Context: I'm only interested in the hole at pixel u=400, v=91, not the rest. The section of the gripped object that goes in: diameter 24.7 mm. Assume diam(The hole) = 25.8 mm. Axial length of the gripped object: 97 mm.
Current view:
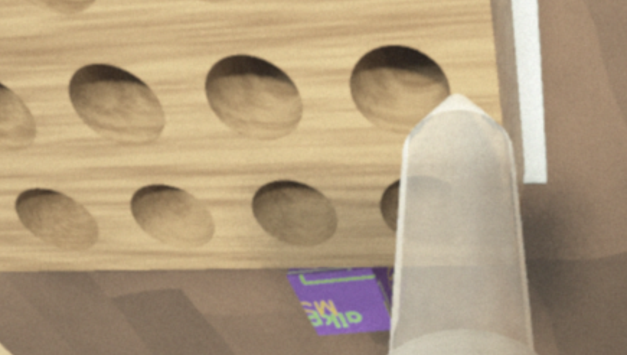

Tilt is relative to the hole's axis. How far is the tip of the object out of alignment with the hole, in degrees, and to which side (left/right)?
6 degrees, left
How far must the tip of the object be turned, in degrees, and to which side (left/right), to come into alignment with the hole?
6 degrees, right
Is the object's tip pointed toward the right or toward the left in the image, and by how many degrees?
Toward the left, 6°
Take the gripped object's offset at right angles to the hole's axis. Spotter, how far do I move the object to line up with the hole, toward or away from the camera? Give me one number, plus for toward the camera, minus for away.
-6 mm
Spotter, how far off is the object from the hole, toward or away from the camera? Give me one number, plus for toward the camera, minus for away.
+6 mm
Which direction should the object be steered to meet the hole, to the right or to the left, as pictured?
It should be steered to the left.
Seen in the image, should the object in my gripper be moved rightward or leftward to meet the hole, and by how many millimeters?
Leftward, 14 mm
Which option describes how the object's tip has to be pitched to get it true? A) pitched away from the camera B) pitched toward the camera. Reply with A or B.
B
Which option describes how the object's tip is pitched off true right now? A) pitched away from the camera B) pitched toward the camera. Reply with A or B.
A
